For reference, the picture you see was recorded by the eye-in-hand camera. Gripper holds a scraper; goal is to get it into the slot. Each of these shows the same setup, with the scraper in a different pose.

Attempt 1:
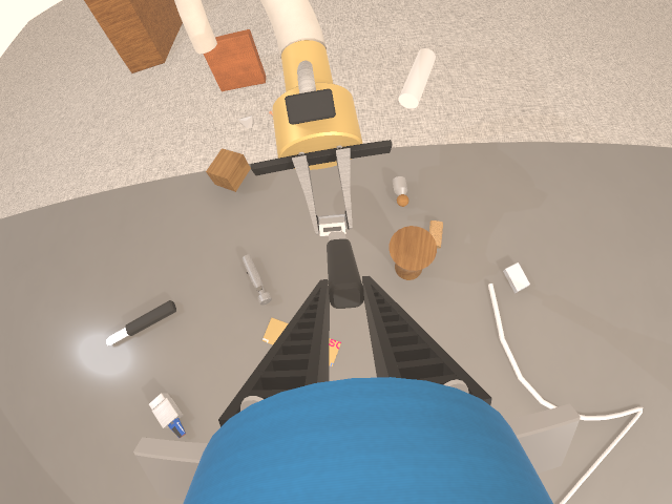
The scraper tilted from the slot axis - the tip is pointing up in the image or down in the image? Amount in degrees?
2° up

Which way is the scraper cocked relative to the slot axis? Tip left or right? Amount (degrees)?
2° left

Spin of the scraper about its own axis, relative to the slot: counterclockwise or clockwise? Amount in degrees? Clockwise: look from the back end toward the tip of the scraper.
0°

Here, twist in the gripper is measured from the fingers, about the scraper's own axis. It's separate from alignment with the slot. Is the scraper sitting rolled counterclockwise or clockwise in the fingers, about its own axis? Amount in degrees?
0°

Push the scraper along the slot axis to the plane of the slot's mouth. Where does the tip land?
[336, 228]

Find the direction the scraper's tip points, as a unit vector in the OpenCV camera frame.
[-0.03, -0.30, 0.95]

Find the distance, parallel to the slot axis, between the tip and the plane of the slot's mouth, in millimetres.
Unclear when looking along the axis: about 0 to 27 mm. A look from the side would help.

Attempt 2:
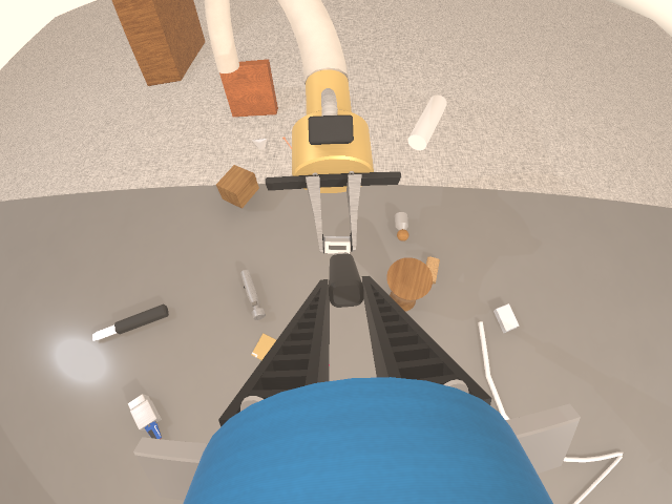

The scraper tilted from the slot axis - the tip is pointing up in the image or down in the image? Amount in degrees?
0°

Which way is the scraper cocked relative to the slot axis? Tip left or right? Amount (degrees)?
0°

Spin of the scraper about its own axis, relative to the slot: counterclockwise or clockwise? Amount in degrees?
7° counterclockwise

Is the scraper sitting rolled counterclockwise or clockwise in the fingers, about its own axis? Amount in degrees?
0°

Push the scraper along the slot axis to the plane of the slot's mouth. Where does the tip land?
[339, 249]

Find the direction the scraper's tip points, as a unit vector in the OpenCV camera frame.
[0.00, -0.15, 0.99]

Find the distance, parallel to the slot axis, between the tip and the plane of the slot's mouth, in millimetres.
Unclear when looking along the axis: about 6 to 36 mm. A look from the side would help.

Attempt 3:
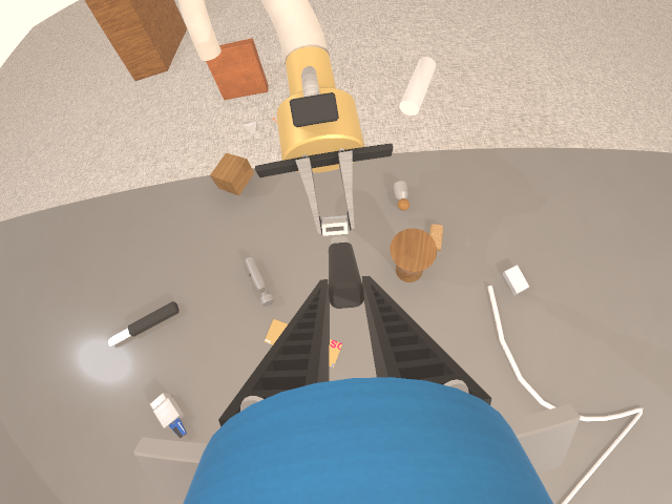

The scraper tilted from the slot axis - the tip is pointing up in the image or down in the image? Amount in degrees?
1° up

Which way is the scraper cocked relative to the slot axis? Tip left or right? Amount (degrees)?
1° left

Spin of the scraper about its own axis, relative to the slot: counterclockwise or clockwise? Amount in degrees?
0°

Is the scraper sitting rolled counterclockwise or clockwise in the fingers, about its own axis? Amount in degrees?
0°

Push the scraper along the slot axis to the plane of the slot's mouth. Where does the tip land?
[338, 232]

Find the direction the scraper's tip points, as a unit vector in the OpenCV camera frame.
[-0.01, -0.27, 0.96]

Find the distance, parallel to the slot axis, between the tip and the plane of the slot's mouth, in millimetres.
Unclear when looking along the axis: about 4 to 34 mm. A look from the side would help.

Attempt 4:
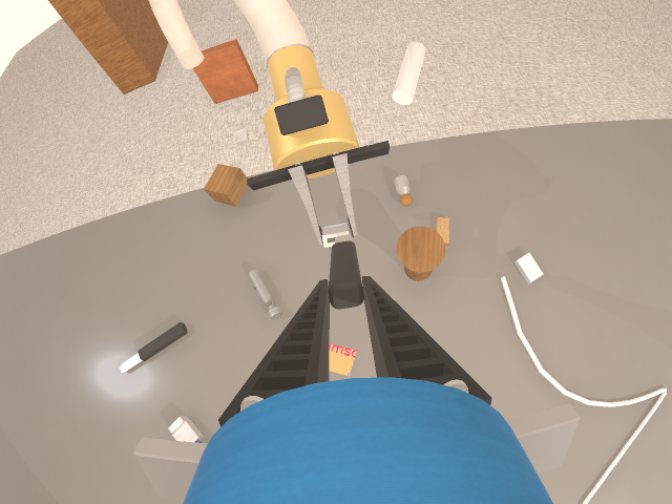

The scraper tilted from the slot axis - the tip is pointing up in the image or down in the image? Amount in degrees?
0°

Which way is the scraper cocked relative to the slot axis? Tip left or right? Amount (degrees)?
1° right

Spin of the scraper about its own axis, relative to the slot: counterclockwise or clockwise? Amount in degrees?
1° clockwise

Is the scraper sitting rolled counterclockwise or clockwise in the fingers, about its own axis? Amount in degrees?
5° counterclockwise

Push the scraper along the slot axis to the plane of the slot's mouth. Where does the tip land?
[343, 235]

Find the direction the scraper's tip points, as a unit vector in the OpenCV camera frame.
[0.02, -0.28, 0.96]

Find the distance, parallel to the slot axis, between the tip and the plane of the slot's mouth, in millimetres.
Unclear when looking along the axis: about 0 to 17 mm. A look from the side would help.

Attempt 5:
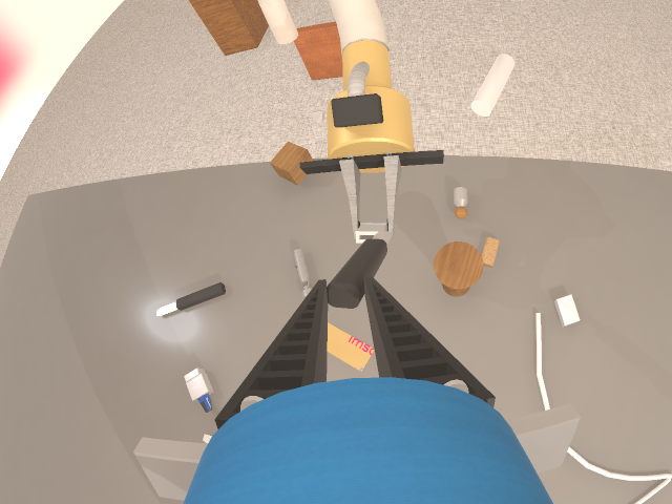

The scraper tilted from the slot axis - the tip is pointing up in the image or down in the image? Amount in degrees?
2° up

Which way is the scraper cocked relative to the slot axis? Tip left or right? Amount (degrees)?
3° right

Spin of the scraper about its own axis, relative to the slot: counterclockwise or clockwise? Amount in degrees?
1° counterclockwise

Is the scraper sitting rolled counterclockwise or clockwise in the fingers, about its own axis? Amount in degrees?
2° clockwise

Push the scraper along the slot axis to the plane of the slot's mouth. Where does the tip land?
[387, 230]

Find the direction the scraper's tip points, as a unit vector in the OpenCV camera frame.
[0.31, -0.30, 0.90]

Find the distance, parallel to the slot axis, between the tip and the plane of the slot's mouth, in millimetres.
Unclear from this far: about 0 to 22 mm. A closer look would settle it.

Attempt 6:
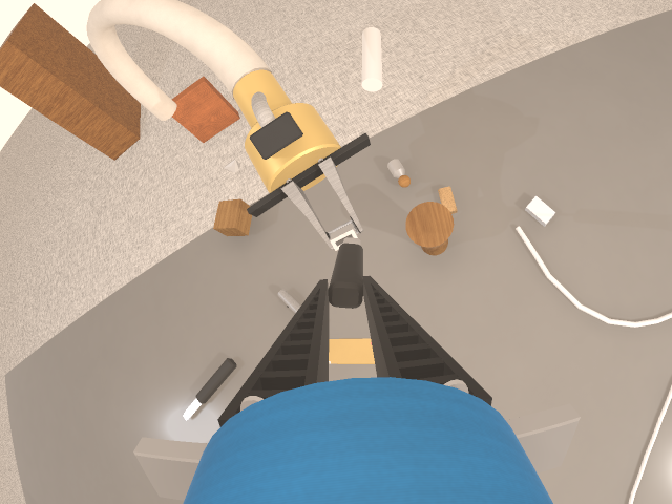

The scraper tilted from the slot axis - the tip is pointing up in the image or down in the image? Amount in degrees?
1° down

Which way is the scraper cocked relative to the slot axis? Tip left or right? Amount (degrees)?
4° right

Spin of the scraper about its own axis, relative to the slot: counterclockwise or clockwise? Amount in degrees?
31° clockwise

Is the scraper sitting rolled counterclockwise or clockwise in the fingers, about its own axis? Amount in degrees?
8° clockwise

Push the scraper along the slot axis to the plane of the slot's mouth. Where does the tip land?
[351, 235]

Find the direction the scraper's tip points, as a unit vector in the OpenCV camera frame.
[0.08, -0.26, 0.96]

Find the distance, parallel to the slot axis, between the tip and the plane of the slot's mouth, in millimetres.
Unclear when looking along the axis: about 0 to 27 mm. A look from the side would help.
